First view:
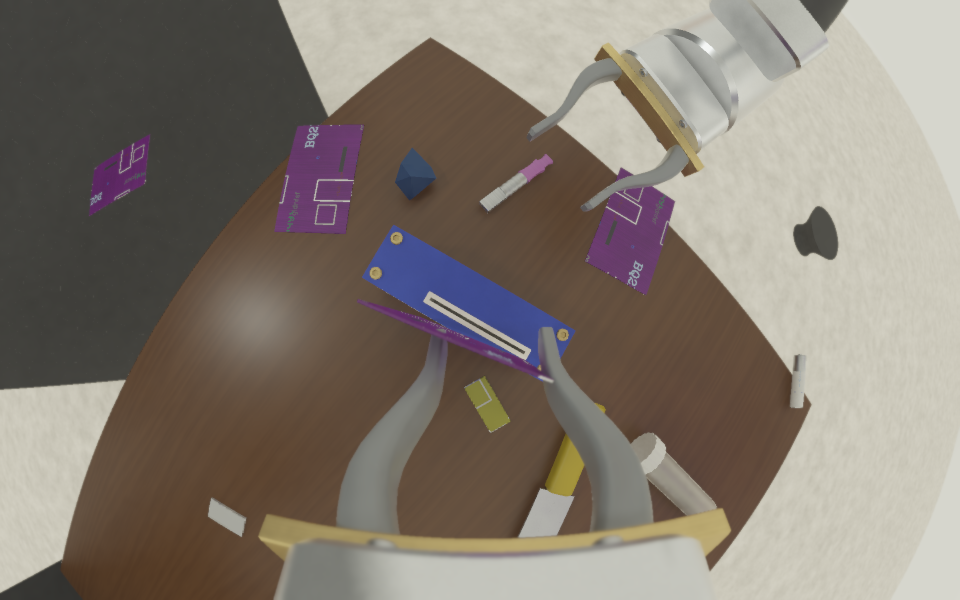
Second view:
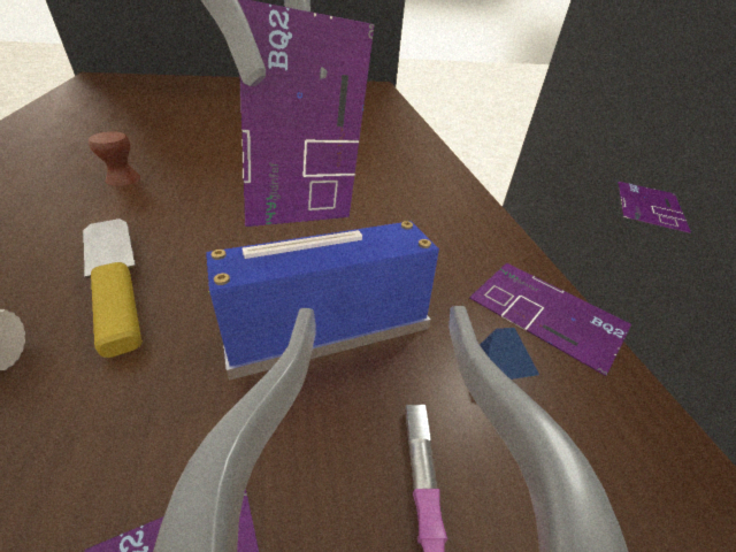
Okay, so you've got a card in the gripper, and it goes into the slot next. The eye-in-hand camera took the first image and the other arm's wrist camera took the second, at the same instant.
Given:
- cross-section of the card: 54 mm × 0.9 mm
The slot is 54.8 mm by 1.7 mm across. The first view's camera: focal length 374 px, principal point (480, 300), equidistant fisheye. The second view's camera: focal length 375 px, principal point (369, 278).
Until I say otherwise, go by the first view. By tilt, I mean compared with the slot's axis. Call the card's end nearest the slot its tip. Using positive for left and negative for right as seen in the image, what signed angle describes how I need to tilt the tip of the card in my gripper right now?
6°

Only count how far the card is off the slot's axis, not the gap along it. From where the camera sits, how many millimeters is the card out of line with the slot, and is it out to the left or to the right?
3 mm, to the left

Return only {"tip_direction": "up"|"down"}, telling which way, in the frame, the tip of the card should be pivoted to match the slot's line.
{"tip_direction": "up"}

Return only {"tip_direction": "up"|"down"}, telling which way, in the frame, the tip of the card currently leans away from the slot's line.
{"tip_direction": "down"}

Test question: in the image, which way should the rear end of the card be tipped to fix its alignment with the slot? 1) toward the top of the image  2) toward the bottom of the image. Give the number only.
2

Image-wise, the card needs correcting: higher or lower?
Higher

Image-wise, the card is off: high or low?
Low

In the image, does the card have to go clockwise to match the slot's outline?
Yes.

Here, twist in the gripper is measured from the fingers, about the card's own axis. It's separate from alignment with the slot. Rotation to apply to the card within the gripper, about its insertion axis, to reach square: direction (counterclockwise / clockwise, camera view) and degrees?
counterclockwise, 23°

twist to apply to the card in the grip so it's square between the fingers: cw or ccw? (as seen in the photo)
ccw

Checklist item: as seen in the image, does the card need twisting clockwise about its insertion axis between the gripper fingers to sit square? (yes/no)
No
